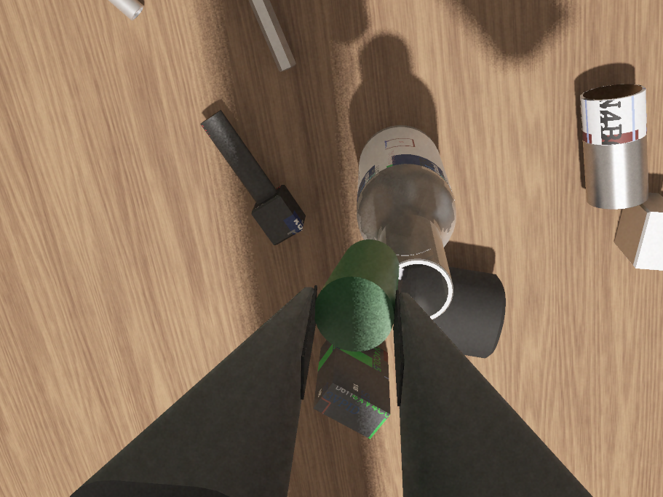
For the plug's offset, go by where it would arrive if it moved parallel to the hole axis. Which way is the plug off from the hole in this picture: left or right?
left
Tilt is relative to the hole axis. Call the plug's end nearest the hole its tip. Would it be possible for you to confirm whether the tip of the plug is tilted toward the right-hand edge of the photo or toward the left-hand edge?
It is tilted toward the right-hand edge.
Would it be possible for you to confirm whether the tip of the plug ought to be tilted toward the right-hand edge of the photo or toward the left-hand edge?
It ought to be tilted toward the left-hand edge.
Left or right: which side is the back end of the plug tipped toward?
Left
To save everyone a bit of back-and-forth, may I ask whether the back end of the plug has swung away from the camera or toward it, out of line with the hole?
Toward
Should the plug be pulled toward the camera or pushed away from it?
pushed
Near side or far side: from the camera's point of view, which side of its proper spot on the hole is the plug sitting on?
Near side
